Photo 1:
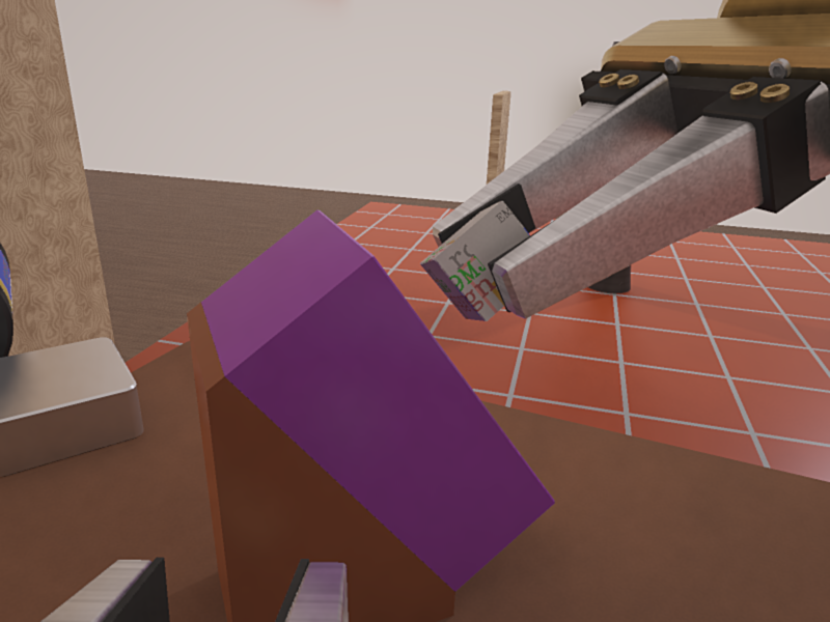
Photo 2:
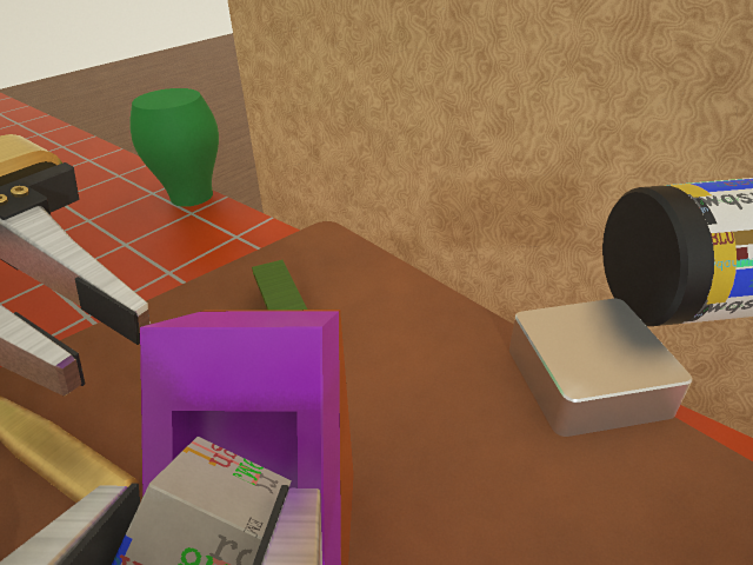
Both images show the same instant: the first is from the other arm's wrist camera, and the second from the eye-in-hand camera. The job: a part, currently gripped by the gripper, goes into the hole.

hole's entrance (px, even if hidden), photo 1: (413, 323)
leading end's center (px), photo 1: (450, 291)
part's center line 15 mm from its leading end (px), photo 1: (495, 252)
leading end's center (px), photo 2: (223, 504)
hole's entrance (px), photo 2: (234, 474)
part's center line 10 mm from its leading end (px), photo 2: (206, 531)
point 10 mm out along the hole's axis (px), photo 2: (219, 495)
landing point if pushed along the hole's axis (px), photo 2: (241, 477)
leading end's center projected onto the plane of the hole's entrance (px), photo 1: (412, 323)

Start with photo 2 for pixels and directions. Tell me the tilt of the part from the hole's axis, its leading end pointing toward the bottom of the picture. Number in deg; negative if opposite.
0

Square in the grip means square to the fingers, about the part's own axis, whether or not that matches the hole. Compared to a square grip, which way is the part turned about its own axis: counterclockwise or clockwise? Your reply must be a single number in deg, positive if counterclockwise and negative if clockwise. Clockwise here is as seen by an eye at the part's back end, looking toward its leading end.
-26

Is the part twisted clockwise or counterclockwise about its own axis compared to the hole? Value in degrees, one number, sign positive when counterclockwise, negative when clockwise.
-26
